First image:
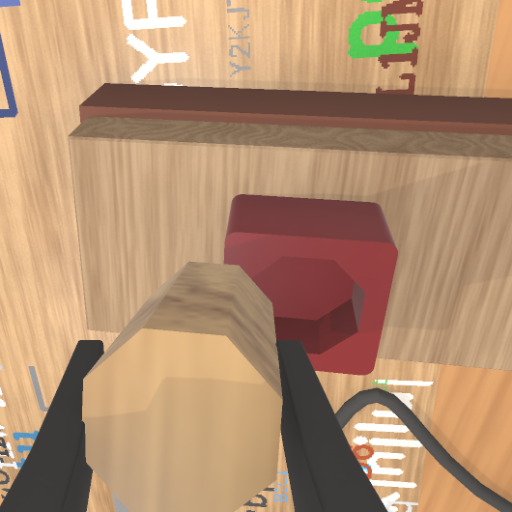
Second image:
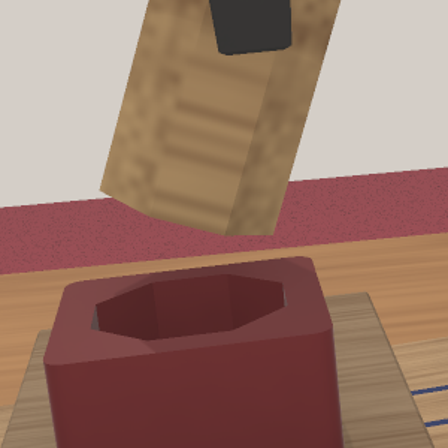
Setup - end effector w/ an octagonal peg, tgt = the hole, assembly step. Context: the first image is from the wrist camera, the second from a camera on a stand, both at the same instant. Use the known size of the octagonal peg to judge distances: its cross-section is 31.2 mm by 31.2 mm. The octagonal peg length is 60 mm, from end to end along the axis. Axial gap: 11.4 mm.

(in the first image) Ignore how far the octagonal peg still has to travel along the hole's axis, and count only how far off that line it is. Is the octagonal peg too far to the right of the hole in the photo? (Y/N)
N
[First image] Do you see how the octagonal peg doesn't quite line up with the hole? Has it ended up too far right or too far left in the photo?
It's ended up too far left.
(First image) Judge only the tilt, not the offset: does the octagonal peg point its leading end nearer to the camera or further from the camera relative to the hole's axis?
Further
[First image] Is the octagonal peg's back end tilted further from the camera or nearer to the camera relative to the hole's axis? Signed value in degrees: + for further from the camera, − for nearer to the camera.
-21.3
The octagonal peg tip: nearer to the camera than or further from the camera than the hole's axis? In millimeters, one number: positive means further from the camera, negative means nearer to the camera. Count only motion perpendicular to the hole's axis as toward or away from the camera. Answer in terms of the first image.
-1
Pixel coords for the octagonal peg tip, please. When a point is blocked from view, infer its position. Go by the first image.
(210, 322)
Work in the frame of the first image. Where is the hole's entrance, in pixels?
(302, 307)
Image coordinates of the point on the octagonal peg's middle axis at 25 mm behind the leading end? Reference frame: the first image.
(200, 354)
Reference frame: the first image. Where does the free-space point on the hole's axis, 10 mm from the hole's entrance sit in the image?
(303, 330)
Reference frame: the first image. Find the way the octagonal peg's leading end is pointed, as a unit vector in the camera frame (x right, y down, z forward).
[0.13, -0.11, 0.99]
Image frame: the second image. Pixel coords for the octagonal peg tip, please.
(187, 204)
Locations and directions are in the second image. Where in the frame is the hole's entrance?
(190, 304)
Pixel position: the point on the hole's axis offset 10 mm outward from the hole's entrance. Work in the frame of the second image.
(182, 247)
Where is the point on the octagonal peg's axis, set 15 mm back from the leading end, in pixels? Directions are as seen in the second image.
(209, 125)
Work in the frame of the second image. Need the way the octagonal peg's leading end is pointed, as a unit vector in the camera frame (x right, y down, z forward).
[-0.30, 0.93, 0.20]
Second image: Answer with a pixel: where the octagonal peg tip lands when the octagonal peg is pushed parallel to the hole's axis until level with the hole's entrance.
(194, 264)
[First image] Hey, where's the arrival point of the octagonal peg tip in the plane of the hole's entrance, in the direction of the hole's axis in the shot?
(214, 297)
